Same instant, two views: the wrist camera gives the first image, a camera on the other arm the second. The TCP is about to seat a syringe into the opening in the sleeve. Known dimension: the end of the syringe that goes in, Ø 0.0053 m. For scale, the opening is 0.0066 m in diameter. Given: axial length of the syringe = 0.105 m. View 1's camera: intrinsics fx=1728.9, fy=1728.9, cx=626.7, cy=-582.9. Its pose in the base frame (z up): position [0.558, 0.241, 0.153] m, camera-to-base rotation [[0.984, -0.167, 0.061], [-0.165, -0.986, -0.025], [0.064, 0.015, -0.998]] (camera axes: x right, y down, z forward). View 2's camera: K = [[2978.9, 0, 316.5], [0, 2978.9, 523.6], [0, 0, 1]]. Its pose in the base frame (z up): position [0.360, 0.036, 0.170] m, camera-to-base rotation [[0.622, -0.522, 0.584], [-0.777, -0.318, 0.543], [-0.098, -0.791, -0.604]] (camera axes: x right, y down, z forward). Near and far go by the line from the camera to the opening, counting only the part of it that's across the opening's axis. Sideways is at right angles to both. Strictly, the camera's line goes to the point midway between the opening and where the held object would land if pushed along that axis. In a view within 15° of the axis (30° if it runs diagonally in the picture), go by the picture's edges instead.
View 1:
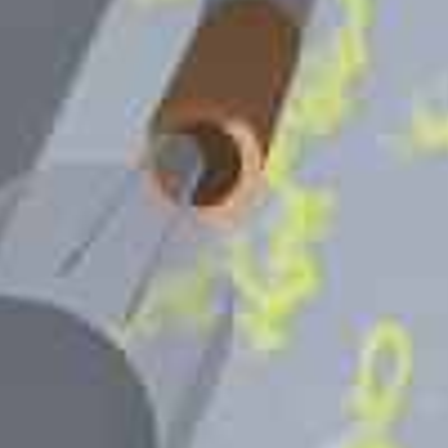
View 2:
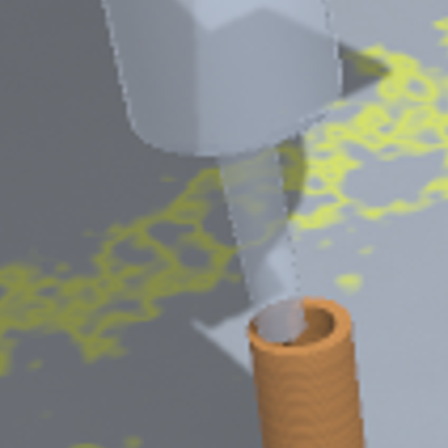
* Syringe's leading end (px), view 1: (175, 161)
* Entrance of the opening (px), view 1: (198, 165)
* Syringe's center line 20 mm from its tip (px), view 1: (100, 287)
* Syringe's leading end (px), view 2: (282, 329)
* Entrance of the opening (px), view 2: (299, 325)
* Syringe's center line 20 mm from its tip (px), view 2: (243, 134)
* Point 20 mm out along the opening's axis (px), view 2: (275, 131)
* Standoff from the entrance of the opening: 0.03 cm
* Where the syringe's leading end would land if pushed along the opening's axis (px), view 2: (282, 331)
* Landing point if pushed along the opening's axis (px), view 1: (175, 159)

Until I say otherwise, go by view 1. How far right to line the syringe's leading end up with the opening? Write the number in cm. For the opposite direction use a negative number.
0.17

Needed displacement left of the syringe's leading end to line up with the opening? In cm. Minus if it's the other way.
-0.17

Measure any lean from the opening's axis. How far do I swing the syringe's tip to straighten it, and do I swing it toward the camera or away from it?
2°, toward the camera

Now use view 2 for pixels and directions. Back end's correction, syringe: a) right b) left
a

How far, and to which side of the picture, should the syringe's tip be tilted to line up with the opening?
3° to the left
